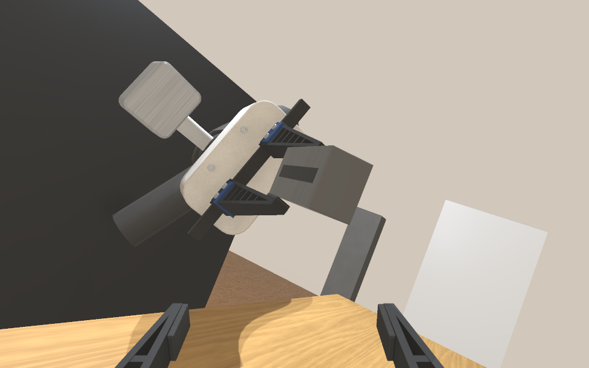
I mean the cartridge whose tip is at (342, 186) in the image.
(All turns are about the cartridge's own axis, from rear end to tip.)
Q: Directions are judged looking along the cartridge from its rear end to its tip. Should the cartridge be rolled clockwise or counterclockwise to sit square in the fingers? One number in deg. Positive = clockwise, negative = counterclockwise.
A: -17
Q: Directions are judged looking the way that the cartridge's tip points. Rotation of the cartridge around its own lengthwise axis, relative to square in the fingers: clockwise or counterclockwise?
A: clockwise
